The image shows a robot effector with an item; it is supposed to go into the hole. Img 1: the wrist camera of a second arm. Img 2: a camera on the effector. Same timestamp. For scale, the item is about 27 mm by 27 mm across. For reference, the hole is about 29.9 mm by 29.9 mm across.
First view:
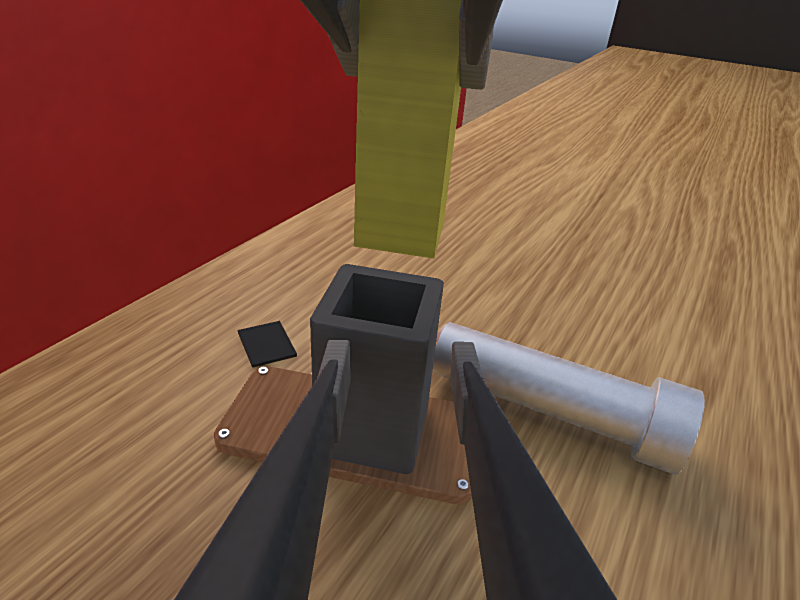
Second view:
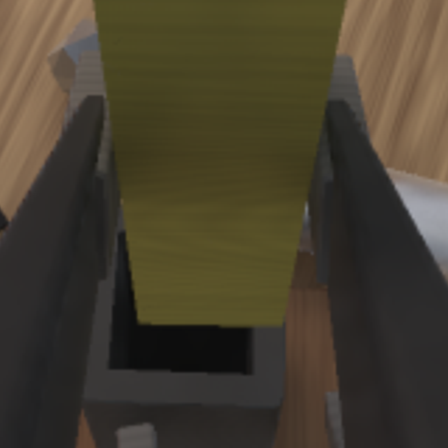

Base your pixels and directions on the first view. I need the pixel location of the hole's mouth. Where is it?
(380, 298)
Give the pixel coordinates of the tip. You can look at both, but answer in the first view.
(400, 234)
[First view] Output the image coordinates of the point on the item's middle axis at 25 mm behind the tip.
(406, 164)
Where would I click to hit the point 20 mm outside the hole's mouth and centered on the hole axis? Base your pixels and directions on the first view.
(383, 252)
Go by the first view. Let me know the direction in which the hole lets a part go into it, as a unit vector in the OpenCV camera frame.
[-0.06, 0.82, 0.57]
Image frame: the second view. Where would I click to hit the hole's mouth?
(183, 300)
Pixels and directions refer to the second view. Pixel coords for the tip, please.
(211, 255)
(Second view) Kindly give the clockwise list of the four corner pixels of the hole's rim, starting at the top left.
(118, 230), (255, 235), (252, 374), (107, 369)
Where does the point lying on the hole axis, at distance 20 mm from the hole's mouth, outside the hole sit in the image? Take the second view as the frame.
(182, 269)
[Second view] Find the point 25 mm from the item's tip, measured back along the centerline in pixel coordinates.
(212, 207)
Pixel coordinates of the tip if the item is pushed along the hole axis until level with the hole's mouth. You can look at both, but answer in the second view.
(210, 300)
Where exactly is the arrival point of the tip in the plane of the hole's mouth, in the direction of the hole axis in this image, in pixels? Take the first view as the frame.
(396, 301)
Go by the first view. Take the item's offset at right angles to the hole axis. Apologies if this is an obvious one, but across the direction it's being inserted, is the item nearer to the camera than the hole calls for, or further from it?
nearer
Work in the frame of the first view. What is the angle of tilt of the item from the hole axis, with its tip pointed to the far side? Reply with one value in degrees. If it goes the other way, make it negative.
0
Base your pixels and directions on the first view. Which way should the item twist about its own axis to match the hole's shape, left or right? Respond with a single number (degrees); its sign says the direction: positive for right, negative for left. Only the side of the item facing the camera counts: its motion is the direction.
-1
